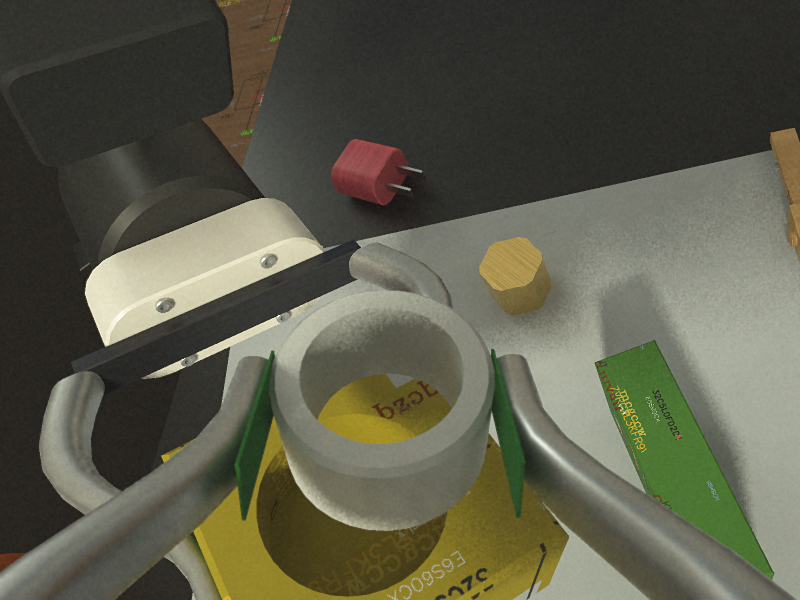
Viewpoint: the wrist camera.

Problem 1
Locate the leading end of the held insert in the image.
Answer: [386, 433]
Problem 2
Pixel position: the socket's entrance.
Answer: [352, 497]
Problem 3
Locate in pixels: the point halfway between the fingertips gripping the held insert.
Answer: [383, 373]
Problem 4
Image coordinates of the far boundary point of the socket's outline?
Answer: [344, 414]
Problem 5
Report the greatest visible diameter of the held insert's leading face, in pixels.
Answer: 200
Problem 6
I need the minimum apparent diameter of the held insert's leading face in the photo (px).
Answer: 176
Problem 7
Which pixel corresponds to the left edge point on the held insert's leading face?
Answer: [286, 446]
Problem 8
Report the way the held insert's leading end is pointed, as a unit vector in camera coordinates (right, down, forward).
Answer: [0.02, 0.65, 0.76]
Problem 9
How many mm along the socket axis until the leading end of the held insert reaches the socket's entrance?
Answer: 17.6 mm
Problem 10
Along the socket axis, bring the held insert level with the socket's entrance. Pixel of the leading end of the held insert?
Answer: [389, 473]
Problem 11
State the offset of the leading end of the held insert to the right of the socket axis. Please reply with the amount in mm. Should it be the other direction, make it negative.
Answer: 8.4
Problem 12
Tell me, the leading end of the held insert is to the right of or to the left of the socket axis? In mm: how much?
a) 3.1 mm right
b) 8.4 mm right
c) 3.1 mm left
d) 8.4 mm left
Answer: b
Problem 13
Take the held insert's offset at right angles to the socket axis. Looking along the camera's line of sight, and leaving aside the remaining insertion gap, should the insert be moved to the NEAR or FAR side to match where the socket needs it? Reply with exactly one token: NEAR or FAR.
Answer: NEAR
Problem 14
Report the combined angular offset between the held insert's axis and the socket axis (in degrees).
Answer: 0.7
